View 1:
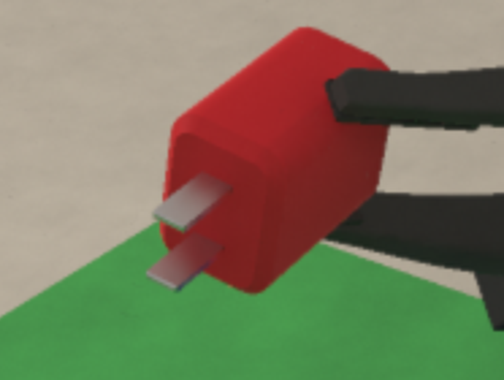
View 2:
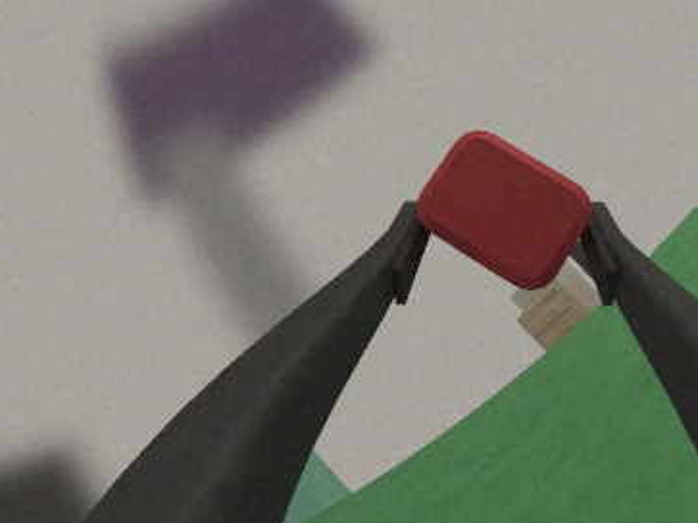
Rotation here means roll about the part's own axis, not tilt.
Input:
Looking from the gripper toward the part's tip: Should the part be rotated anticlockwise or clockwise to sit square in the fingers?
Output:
Anticlockwise
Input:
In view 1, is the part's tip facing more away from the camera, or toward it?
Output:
Toward
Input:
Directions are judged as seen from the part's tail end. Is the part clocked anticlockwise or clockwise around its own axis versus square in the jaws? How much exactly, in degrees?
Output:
Clockwise, 32°
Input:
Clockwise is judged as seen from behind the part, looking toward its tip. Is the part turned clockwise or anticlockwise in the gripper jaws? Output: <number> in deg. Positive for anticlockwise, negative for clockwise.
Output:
-32
